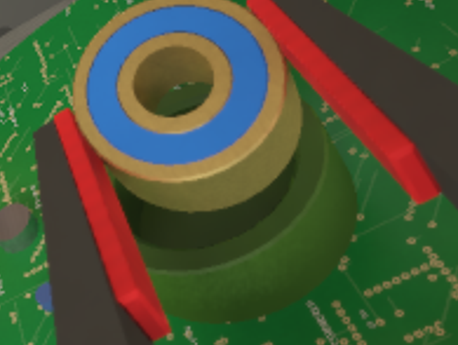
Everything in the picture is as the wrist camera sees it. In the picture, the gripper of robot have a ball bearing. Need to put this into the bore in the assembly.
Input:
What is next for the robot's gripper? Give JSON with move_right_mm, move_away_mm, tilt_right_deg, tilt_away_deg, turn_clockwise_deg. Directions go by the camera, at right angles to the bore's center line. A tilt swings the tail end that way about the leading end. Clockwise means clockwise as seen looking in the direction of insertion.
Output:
{"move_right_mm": -3.3, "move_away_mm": 4.2, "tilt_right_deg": 0, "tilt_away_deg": 20, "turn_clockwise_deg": 0}
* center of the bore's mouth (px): [196, 166]
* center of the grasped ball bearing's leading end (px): [193, 115]
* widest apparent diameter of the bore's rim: 190 px
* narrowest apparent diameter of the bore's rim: 137 px
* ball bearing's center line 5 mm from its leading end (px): [182, 98]
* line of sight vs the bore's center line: 47°
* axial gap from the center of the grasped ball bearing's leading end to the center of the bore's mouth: 12 mm
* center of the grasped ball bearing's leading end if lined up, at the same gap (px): [159, 109]
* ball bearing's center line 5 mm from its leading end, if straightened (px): [176, 89]
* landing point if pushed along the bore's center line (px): [230, 173]
